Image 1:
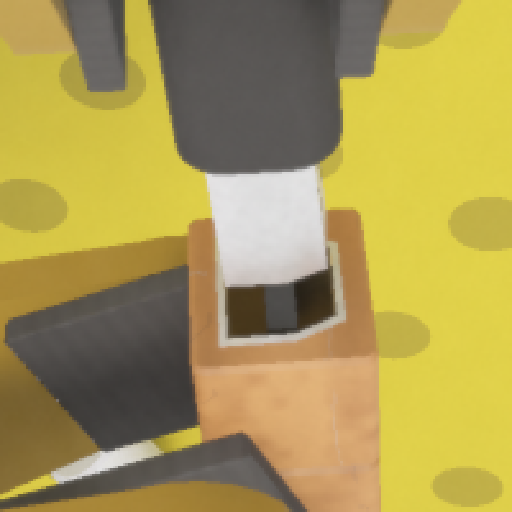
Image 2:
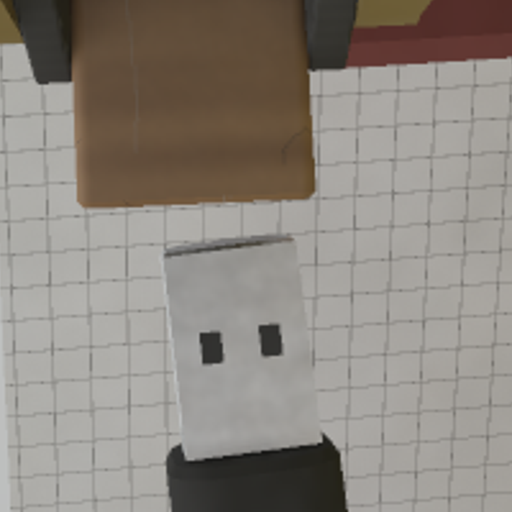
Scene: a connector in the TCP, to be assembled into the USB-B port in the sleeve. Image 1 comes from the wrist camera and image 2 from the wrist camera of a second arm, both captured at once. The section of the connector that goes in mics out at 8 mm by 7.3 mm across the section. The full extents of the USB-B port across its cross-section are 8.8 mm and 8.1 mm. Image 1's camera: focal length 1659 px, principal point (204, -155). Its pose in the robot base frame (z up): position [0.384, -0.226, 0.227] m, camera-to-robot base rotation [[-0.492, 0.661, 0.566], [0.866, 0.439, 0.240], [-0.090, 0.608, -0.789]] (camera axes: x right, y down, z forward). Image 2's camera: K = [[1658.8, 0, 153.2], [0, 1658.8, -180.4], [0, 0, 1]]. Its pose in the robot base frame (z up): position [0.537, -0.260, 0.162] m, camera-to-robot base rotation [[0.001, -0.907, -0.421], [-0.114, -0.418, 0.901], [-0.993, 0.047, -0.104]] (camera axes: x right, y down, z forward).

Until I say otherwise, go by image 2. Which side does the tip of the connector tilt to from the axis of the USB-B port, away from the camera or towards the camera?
away
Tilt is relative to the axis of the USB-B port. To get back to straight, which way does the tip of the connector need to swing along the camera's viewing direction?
Toward the camera
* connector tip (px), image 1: (277, 243)
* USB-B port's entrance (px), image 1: (279, 285)
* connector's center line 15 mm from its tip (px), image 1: (255, 92)
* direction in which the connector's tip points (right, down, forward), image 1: [0.12, 0.82, 0.55]
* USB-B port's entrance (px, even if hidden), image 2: (196, 196)
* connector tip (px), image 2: (223, 242)
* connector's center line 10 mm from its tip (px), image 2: (245, 411)
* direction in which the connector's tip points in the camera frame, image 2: [-0.12, -0.97, 0.20]
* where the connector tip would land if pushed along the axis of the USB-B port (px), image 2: (221, 195)
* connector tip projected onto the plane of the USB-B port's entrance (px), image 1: (278, 267)
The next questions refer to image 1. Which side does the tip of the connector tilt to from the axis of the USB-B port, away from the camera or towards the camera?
towards
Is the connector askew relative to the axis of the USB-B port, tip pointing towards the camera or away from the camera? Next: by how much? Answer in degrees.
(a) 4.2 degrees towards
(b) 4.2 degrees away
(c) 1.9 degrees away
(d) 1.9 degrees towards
a
